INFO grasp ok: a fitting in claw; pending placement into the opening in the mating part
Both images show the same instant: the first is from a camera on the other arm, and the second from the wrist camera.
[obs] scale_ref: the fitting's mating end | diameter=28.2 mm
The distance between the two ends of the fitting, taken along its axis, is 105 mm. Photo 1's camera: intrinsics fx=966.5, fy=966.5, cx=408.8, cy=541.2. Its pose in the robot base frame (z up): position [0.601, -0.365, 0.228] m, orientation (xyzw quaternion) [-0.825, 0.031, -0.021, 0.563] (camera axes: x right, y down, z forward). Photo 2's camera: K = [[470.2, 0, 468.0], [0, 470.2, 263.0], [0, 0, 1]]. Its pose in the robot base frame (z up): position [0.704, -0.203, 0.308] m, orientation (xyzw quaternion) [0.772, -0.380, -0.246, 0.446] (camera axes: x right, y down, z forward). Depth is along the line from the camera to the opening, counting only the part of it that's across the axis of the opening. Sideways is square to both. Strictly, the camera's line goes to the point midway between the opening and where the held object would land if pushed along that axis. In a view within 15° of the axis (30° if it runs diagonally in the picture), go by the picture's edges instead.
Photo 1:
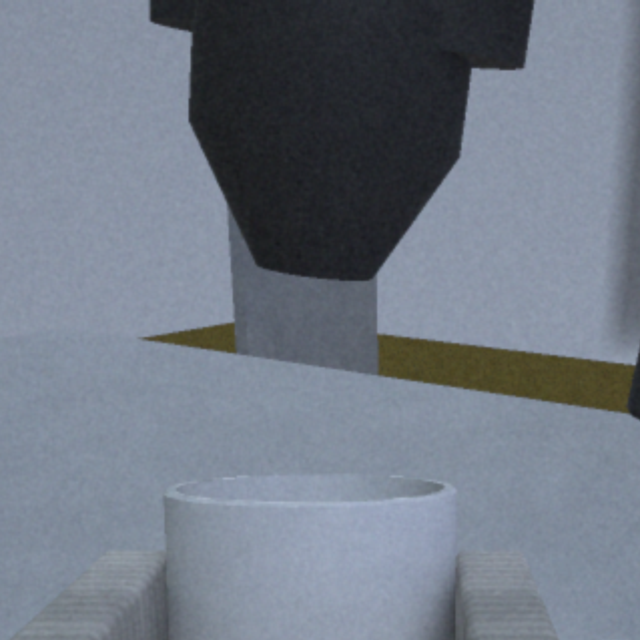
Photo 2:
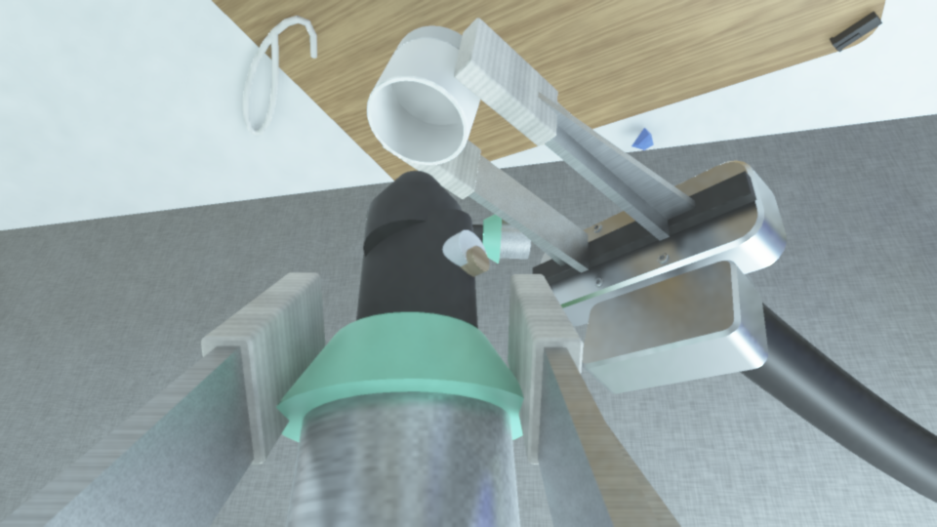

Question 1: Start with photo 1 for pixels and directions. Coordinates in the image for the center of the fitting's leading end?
(315, 271)
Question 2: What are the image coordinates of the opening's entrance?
(312, 486)
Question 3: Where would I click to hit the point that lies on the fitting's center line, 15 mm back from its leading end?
(327, 123)
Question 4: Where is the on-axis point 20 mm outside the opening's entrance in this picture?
(309, 316)
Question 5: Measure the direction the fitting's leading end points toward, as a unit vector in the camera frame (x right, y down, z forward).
[-0.12, 0.92, 0.36]
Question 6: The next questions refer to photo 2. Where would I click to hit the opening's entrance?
(416, 124)
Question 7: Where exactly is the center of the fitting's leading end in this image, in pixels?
(416, 185)
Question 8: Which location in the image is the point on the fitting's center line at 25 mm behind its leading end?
(414, 251)
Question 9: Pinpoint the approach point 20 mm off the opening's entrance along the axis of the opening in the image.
(399, 163)
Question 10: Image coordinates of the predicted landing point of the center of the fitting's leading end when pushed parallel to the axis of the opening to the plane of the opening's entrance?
(436, 136)
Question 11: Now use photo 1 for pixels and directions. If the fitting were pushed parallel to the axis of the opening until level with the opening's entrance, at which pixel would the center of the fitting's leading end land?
(317, 492)
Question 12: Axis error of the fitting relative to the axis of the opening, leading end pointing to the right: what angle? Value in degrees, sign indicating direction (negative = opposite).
-6
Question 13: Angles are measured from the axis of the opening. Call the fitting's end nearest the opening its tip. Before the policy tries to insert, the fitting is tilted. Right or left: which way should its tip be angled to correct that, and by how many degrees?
Right, 6 degrees
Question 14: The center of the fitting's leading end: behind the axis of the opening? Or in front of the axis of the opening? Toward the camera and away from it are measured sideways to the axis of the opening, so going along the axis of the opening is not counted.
In front
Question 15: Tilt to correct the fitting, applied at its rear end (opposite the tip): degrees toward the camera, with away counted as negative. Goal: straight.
-13°
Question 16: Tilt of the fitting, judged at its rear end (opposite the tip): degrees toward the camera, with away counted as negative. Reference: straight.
13°
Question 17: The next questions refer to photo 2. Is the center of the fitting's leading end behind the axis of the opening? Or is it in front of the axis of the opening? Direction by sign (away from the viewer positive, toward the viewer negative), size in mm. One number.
1.1
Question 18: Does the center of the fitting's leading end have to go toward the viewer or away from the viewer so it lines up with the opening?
Toward
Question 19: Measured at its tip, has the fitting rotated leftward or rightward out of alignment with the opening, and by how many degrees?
Leftward, 14°
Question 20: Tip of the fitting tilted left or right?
Left
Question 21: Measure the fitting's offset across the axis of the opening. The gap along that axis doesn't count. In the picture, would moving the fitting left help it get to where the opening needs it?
Yes
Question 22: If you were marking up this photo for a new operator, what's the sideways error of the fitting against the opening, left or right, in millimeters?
Right, 7.3 mm
